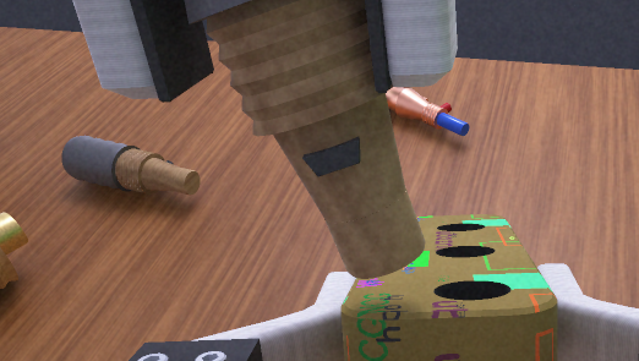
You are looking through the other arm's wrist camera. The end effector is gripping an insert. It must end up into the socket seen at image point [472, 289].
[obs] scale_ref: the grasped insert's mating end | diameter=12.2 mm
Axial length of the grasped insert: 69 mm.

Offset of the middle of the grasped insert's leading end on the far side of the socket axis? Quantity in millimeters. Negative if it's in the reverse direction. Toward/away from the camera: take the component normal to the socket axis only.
-8.2

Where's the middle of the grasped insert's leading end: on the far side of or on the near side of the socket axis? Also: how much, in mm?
8.2 mm to the near side

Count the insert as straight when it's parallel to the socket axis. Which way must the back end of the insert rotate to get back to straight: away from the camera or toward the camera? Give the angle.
Away from the camera, 13°

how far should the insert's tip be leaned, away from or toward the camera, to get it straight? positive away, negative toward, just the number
-13°

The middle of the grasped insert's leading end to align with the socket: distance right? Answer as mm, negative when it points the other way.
12.8

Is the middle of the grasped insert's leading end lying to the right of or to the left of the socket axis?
Left

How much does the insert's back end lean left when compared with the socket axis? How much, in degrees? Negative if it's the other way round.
16
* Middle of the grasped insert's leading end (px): (387, 257)
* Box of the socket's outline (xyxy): [433, 280, 511, 300]
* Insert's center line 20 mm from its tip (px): (335, 128)
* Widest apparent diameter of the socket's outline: 77 px
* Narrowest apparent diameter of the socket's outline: 20 px
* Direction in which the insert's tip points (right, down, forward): [0.31, 0.85, 0.43]
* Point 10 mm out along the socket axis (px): (470, 228)
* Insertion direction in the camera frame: [0.04, 0.97, 0.23]
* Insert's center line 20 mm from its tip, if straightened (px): (378, 117)
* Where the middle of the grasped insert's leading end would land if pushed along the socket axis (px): (390, 307)
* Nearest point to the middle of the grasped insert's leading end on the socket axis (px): (470, 244)
